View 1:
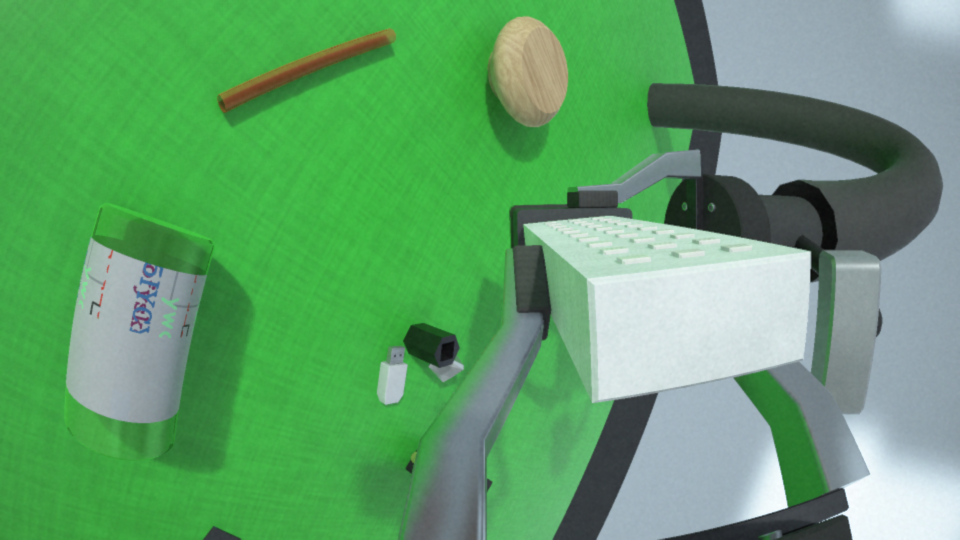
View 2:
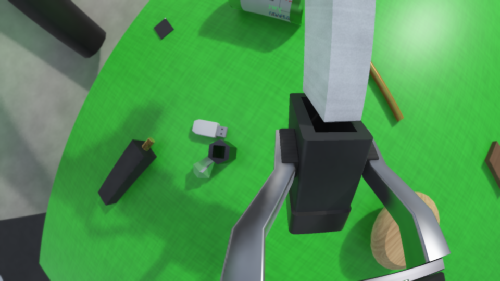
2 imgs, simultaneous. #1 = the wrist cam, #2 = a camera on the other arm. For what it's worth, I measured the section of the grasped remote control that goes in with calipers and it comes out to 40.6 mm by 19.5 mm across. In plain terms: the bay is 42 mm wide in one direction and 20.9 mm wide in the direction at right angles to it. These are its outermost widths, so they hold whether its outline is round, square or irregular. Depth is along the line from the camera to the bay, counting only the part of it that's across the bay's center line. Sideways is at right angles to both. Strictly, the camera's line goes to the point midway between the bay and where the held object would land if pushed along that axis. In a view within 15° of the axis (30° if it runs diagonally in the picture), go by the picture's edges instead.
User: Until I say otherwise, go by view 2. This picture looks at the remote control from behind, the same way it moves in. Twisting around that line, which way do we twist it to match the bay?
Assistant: Clockwise.
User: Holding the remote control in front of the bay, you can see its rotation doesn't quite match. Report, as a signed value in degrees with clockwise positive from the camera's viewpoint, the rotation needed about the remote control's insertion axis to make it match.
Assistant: +4.3 degrees
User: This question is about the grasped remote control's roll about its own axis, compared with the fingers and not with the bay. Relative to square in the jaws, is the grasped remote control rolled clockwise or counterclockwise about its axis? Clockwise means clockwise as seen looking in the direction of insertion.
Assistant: counterclockwise
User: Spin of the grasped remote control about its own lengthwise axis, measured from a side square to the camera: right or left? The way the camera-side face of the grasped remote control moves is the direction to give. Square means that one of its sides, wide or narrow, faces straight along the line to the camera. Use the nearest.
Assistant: right
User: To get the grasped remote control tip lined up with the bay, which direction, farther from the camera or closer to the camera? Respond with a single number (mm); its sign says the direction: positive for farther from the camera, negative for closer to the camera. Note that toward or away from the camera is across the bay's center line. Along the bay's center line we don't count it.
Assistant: -4.5
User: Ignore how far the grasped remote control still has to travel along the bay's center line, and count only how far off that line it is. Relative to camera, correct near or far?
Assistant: Near
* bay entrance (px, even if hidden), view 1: [576, 245]
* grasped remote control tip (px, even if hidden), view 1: [569, 240]
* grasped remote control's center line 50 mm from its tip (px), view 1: [594, 254]
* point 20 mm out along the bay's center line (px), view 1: [585, 250]
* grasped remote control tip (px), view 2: [328, 104]
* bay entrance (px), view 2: [325, 111]
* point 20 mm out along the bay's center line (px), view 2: [329, 75]
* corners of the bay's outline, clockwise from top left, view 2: [300, 96], [333, 97], [357, 132], [315, 132]
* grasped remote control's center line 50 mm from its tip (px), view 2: [335, 11]
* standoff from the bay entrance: 2.3 mm
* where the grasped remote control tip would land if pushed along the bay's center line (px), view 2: [328, 108]
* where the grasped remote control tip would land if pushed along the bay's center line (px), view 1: [568, 240]
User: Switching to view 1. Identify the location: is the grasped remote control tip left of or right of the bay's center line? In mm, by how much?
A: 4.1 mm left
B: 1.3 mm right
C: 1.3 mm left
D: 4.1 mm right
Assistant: A
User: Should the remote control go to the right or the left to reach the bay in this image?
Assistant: The right
